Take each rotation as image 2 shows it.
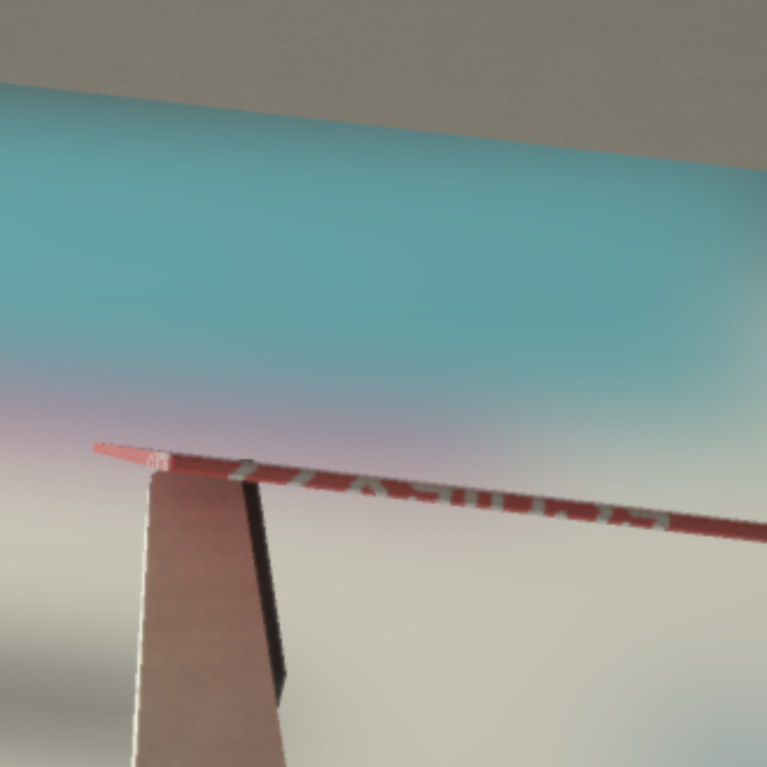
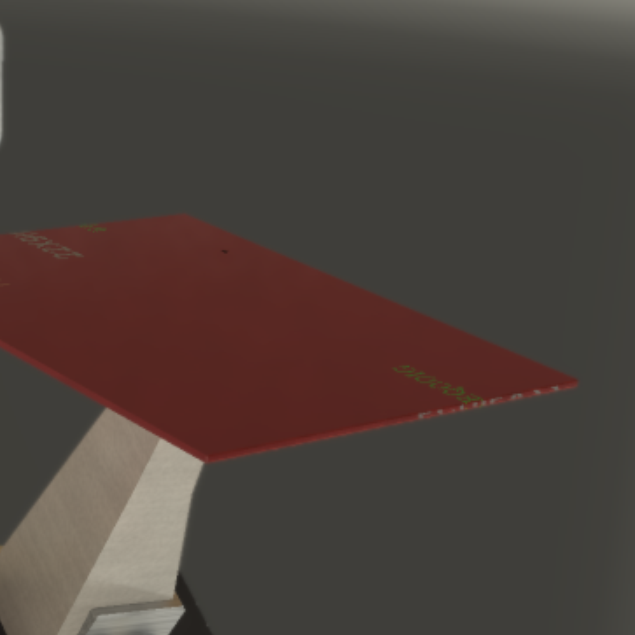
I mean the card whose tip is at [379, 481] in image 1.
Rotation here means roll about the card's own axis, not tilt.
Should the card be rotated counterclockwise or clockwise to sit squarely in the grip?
Clockwise
